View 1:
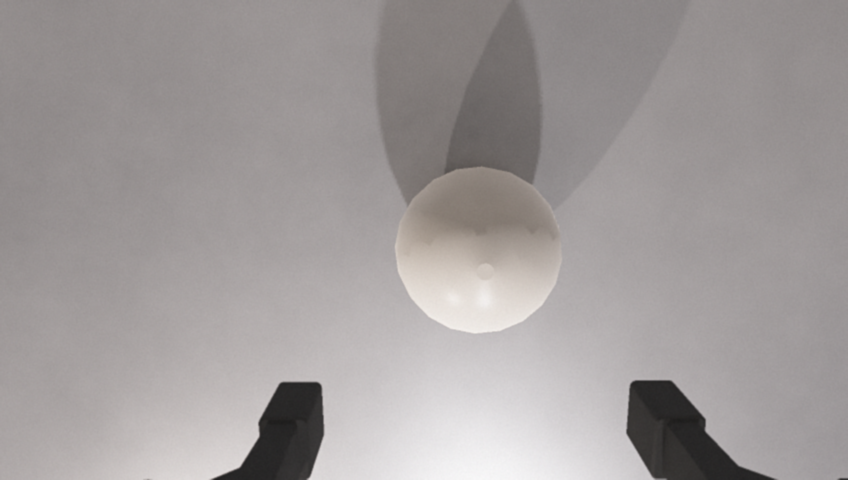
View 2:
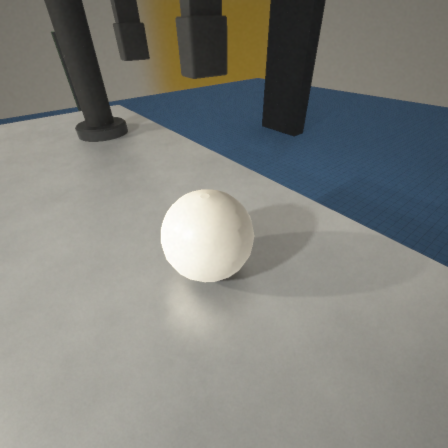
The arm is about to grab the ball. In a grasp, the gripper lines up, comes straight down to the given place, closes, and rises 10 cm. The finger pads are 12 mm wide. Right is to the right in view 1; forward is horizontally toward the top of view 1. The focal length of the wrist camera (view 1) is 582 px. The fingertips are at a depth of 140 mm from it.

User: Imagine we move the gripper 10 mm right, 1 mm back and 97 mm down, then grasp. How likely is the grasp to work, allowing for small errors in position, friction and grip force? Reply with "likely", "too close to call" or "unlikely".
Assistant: too close to call

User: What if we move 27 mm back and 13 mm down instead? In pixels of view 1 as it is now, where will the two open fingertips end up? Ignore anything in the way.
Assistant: (336, 473) and (603, 473)
